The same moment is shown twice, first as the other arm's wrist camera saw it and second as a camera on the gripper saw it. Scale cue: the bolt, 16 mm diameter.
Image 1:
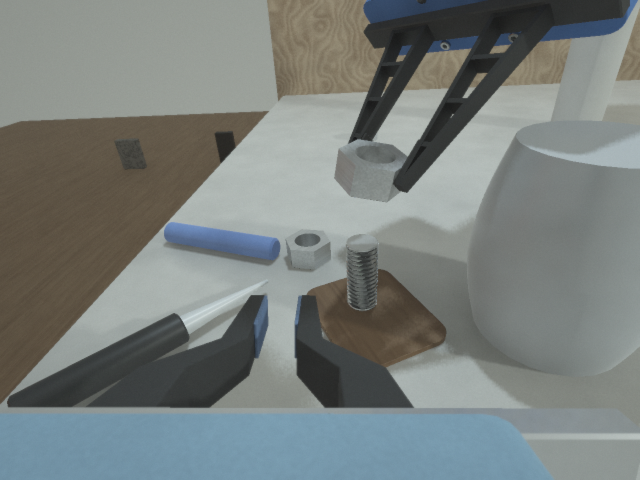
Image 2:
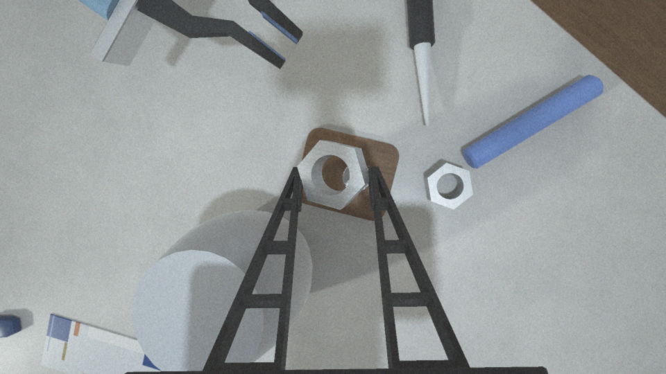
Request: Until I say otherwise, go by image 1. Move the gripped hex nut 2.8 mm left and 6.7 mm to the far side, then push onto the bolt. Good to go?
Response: No. Tilt the gripped hex nut's rear end 10° left and 5° to the far side, pivoting on its leading end. Then make that move, and slide it straight on.
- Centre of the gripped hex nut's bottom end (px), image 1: (368, 184)
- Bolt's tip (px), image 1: (362, 241)
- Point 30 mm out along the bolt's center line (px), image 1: (362, 183)
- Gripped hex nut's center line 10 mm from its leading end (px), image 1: (373, 162)
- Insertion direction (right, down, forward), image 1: [0.06, 0.85, 0.52]
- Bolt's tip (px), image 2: (356, 177)
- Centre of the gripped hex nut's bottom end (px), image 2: (339, 172)
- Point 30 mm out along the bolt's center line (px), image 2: (354, 178)
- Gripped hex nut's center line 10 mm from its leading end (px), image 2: (332, 174)
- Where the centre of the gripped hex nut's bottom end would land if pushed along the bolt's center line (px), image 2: (344, 172)
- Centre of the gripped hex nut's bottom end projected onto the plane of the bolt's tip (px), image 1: (368, 249)
